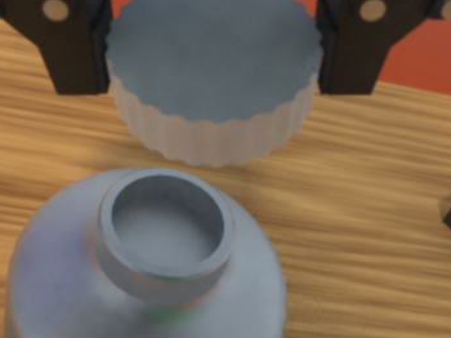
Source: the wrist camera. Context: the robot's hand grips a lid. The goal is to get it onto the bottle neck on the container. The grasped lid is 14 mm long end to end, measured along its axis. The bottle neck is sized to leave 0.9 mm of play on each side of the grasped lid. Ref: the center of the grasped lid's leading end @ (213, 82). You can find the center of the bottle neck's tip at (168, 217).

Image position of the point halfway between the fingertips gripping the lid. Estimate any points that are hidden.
(213, 73)
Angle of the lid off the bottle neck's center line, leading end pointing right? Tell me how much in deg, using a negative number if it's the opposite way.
10
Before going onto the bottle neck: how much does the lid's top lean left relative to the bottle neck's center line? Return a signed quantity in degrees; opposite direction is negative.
10
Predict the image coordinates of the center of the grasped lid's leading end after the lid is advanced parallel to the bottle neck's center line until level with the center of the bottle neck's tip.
(170, 229)
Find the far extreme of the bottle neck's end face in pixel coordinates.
(182, 171)
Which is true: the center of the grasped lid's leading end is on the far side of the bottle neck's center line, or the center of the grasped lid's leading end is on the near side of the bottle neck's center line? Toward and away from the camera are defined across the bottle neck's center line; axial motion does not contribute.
Near side
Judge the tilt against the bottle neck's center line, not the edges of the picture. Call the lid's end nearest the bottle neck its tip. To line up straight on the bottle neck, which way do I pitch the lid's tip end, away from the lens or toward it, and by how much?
Toward the lens, 15°
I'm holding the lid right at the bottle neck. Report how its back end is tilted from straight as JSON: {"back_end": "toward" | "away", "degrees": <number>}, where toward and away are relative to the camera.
{"back_end": "toward", "degrees": 15}
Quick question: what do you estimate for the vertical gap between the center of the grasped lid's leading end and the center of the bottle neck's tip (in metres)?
0.0515 m
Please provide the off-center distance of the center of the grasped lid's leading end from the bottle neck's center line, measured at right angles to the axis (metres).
0.0043 m
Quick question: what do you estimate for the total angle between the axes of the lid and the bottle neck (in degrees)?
18 degrees
